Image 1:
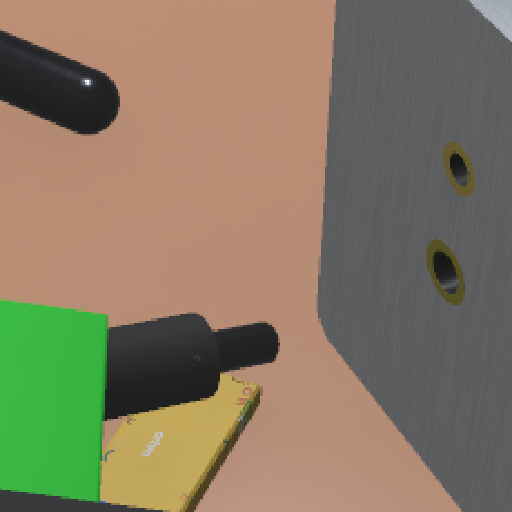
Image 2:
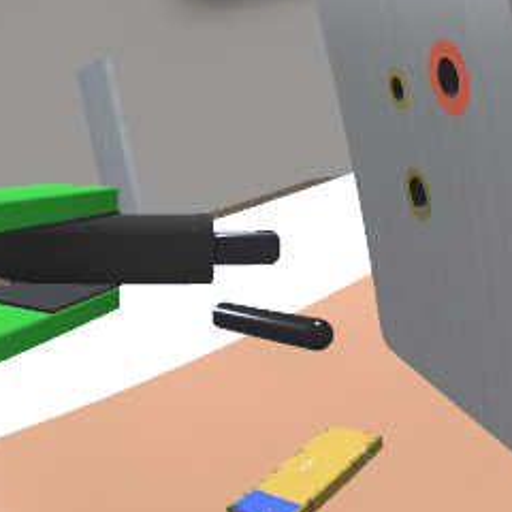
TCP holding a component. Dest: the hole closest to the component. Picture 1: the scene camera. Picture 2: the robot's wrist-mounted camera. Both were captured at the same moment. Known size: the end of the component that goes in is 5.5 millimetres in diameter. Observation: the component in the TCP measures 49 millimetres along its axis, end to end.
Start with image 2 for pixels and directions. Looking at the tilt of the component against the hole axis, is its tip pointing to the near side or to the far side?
far side
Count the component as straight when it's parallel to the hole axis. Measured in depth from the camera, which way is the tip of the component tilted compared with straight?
Away from the camera
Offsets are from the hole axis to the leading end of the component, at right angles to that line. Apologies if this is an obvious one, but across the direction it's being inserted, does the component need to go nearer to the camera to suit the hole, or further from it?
nearer
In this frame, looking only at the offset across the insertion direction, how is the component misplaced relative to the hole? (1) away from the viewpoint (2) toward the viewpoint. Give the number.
1
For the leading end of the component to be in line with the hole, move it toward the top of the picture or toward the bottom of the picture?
up
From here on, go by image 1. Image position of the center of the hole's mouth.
(445,272)
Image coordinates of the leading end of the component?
(272,340)
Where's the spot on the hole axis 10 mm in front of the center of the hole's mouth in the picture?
(380,296)
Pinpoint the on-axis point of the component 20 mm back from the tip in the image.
(136,368)
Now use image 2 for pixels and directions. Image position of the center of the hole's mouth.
(418,194)
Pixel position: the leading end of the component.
(278,247)
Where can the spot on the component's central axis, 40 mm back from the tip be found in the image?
(29,248)
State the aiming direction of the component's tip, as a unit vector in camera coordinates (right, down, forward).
[1.00, 0.00, 0.05]
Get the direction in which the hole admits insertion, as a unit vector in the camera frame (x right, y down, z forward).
[0.98, -0.22, 0.04]
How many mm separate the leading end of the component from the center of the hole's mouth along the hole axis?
25 mm
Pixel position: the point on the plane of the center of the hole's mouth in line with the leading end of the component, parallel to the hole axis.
(416,210)
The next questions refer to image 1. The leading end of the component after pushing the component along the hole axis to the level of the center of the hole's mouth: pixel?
(436,280)
